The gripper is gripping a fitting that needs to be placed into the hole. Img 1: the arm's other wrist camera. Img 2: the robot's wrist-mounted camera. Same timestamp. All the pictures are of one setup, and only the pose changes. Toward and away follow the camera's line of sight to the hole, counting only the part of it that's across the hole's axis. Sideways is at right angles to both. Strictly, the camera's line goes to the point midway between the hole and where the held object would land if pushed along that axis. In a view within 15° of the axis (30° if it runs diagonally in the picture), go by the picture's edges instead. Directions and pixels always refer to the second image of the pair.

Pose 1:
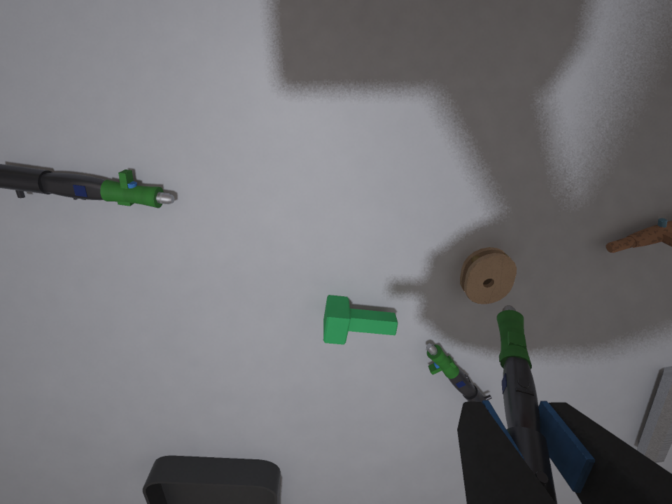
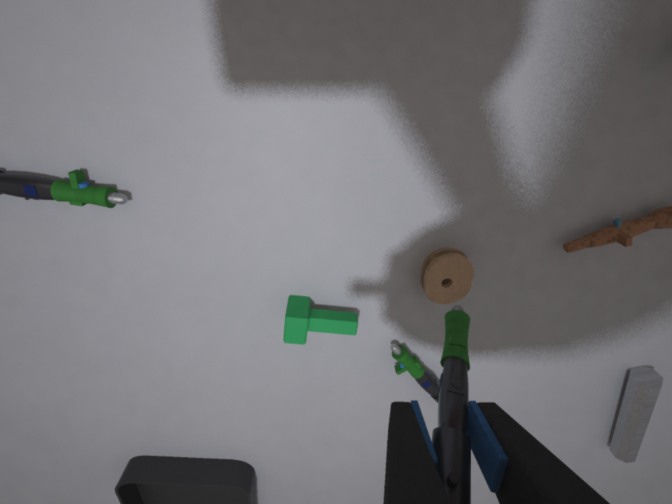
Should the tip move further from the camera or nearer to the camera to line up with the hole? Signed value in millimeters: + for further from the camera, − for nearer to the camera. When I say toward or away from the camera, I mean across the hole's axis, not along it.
10.4

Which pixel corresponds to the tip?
(457, 308)

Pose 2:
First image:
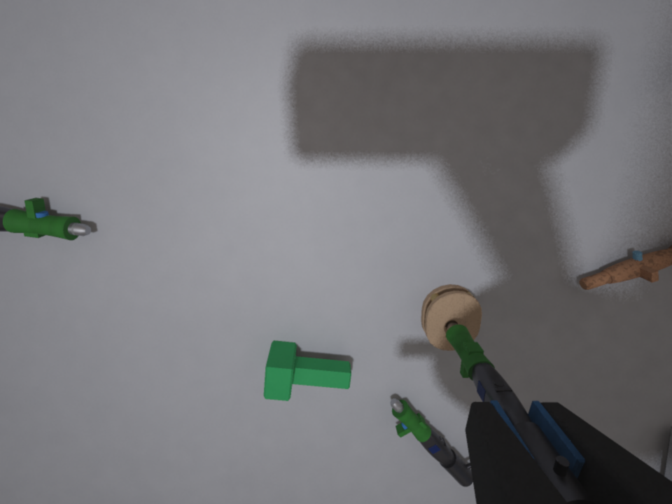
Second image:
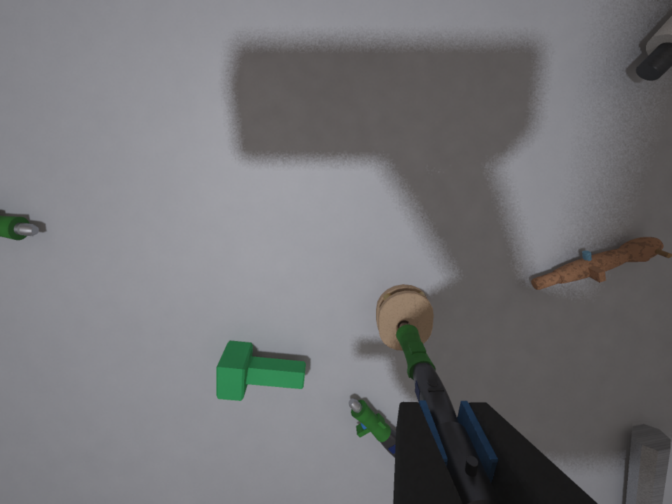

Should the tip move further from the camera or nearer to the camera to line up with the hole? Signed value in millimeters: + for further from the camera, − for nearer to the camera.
0.0

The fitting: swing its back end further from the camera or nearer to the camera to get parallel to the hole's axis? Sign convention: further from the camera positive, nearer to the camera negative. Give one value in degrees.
0

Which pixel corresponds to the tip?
(403, 325)

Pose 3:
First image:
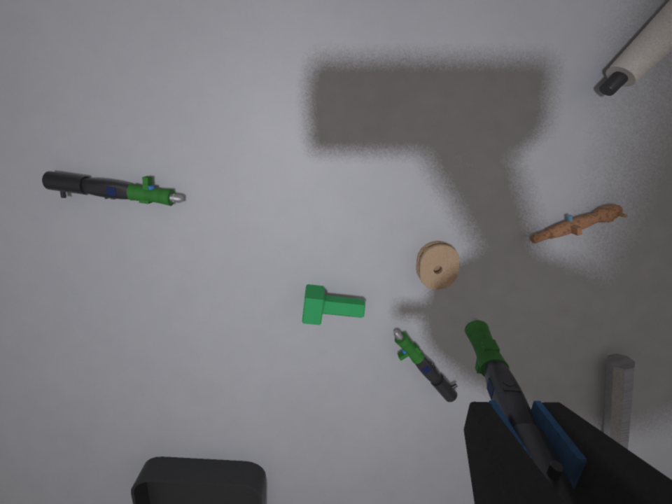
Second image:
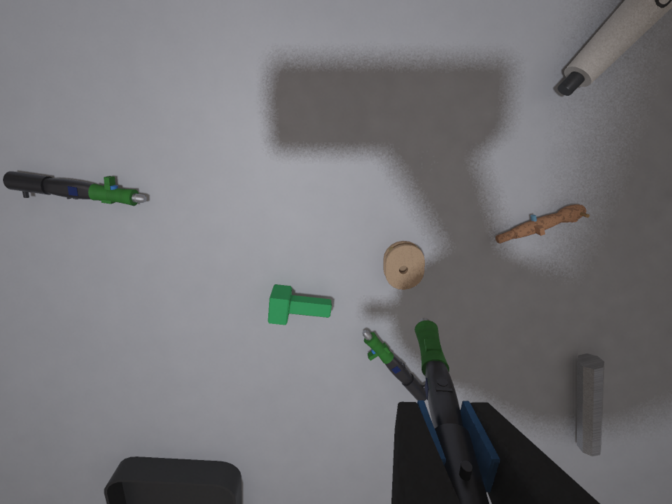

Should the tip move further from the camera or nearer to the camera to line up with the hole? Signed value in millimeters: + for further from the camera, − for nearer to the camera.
4.8

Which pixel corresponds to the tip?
(424, 320)

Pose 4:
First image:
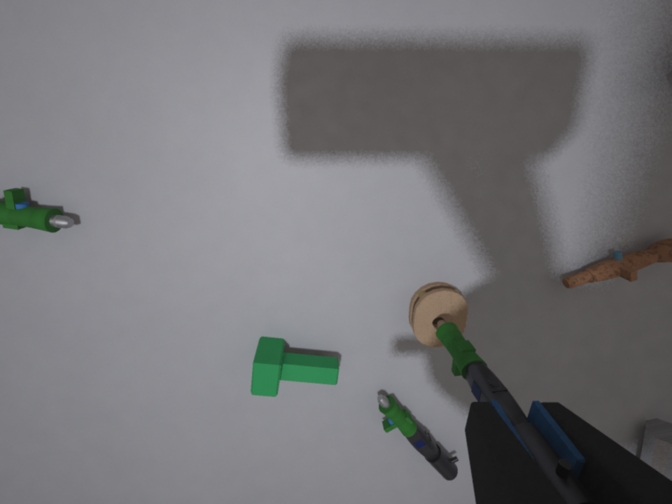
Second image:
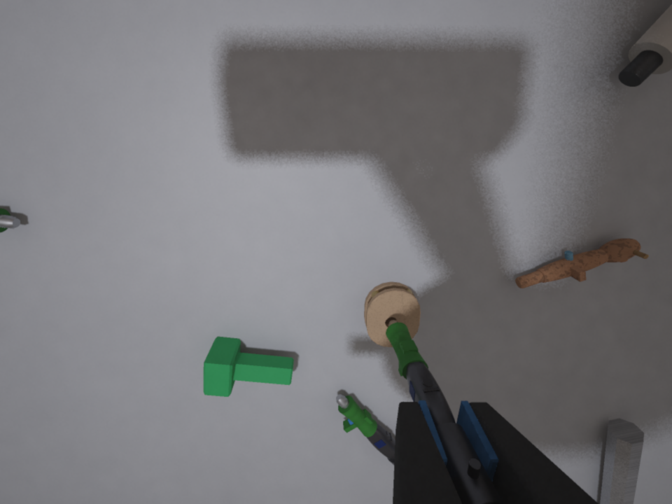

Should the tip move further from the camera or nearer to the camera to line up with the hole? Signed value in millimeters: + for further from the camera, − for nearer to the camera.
1.2

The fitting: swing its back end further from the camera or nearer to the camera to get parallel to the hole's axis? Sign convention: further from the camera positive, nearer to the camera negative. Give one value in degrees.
-3

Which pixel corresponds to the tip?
(392, 323)

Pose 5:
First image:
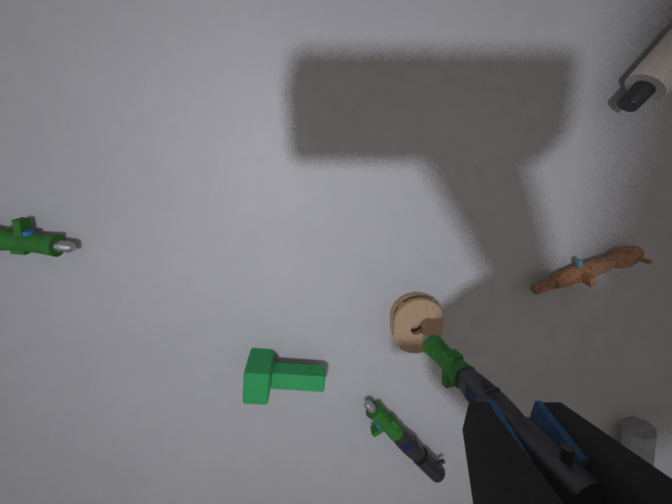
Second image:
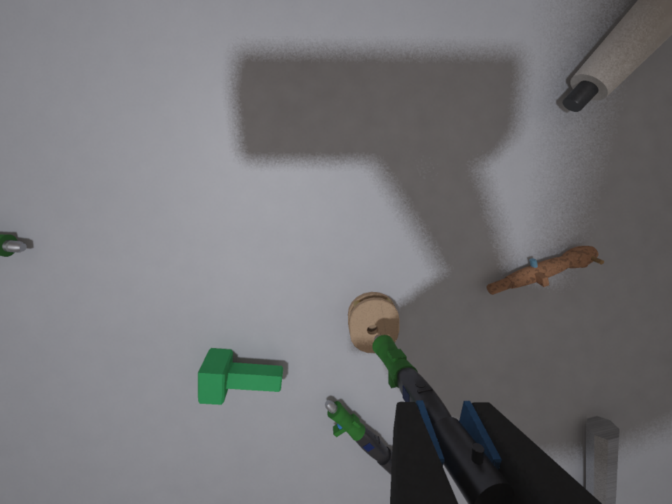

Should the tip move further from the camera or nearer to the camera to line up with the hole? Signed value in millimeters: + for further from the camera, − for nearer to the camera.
3.3

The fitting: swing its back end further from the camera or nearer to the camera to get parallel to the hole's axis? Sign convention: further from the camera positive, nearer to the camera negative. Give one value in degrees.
2

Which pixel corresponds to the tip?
(377, 337)
